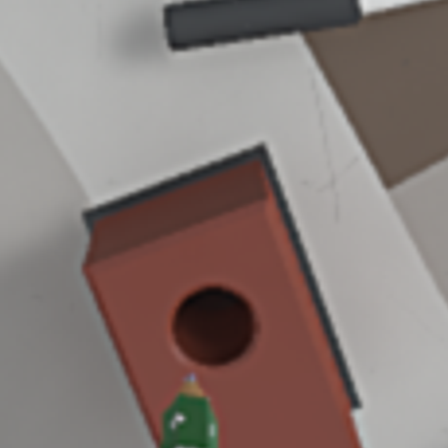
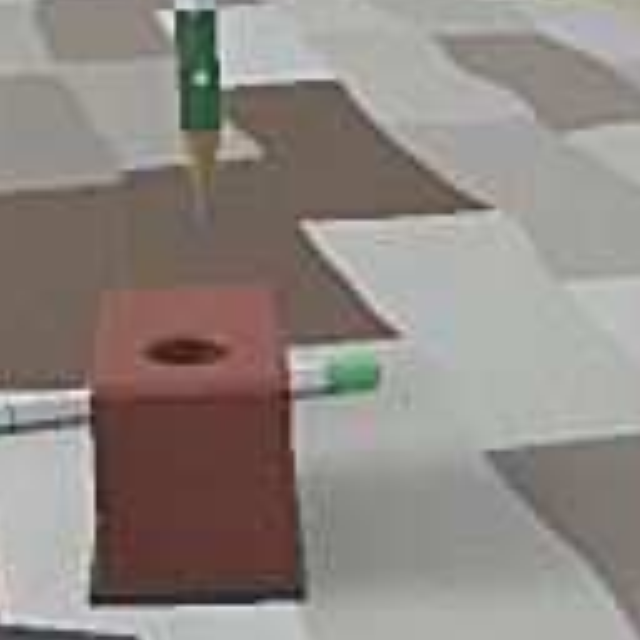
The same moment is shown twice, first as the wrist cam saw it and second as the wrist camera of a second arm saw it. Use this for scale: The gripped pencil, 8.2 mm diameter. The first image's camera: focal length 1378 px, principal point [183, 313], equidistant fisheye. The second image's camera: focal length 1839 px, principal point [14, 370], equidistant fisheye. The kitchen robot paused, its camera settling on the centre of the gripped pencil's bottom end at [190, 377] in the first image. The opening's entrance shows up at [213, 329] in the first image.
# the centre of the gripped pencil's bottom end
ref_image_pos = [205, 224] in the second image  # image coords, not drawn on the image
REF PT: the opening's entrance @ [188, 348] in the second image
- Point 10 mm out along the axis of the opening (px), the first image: [214, 346]
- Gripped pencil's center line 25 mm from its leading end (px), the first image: [189, 436]
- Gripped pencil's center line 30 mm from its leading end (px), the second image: [197, 57]
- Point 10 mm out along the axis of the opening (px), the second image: [186, 296]
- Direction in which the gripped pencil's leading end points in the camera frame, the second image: [0.07, 0.93, 0.36]
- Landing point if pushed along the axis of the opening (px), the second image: [210, 349]
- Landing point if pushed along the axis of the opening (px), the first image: [190, 333]

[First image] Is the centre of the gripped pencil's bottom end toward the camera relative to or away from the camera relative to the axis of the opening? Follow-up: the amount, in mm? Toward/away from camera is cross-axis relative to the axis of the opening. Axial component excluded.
Away, 0.7 mm
